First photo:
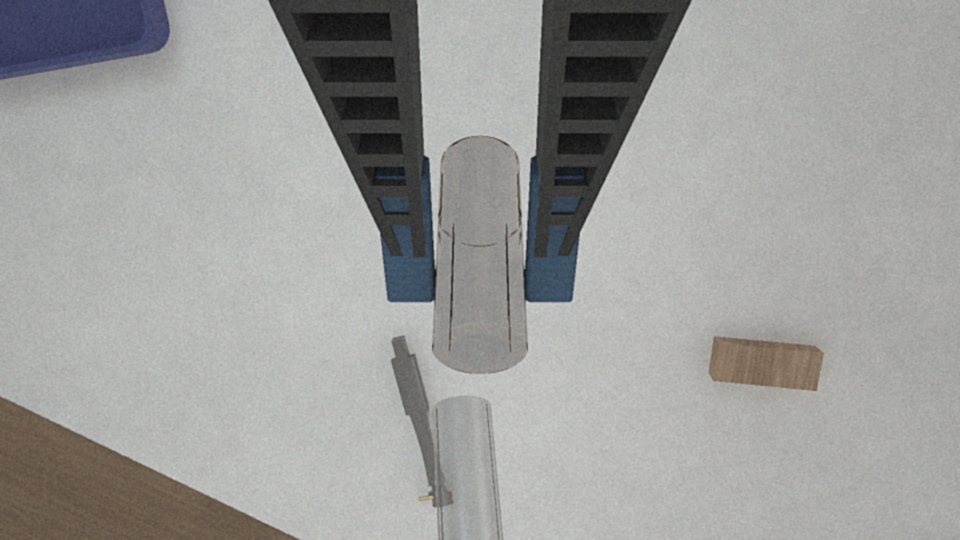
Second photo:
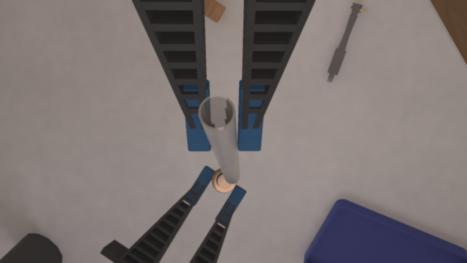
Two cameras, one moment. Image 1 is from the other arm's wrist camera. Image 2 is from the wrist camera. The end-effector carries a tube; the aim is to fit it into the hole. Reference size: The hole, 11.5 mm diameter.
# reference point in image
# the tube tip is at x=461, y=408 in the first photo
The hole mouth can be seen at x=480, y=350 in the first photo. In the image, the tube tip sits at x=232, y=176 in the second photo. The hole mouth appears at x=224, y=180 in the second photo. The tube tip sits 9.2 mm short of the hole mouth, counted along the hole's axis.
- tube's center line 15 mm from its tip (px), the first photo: x=467, y=489
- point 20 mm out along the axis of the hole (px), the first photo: x=480, y=452
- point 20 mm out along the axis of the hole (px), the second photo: x=224, y=179
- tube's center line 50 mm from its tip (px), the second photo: x=229, y=164
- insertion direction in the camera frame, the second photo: [-0.01, 0.16, 0.99]
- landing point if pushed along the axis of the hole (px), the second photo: x=232, y=176
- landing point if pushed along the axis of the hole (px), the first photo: x=462, y=364
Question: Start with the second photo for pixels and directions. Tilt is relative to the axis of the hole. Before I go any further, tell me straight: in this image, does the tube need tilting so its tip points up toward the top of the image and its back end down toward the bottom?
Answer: Yes
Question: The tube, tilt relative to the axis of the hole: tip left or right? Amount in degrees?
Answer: right, 2.3°
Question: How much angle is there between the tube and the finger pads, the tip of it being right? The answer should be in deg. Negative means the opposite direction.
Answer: +2.9
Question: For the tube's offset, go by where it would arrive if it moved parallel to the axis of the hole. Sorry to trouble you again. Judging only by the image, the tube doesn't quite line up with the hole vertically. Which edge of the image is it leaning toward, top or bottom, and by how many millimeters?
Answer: Top, 2 mm
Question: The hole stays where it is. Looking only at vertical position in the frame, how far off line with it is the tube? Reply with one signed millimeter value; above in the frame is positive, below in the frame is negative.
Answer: +2 mm
